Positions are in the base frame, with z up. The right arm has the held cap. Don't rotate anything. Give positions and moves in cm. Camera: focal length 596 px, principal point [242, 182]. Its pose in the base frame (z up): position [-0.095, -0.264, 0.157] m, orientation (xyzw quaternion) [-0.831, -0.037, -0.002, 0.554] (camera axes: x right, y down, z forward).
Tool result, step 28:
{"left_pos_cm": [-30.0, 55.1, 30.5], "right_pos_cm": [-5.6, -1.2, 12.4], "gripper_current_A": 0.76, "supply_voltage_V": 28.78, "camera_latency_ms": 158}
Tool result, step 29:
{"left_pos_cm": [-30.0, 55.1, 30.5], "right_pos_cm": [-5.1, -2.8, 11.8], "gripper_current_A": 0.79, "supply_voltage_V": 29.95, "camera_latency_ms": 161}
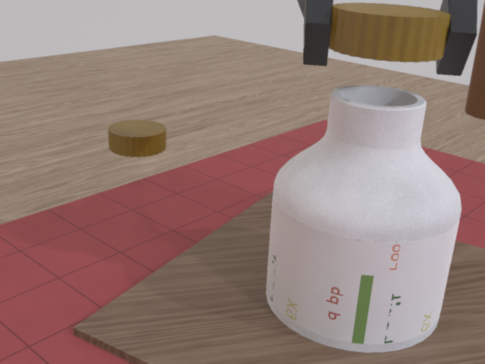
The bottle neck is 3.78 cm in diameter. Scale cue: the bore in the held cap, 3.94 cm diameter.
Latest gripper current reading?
0.79 A
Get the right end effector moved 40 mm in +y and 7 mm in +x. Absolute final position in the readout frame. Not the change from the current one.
[-4.4, 1.2, 11.8]
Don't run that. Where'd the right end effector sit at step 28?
[-5.6, -1.2, 12.4]
